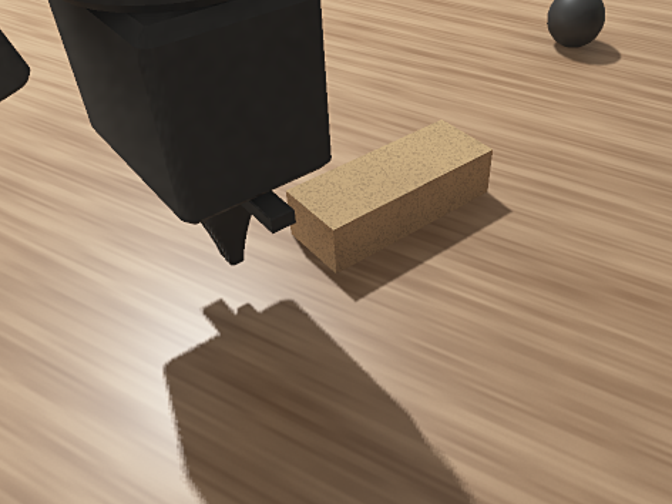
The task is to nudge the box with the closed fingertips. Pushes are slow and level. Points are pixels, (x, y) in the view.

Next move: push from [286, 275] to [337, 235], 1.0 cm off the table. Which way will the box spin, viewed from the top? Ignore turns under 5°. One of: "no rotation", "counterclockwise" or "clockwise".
no rotation
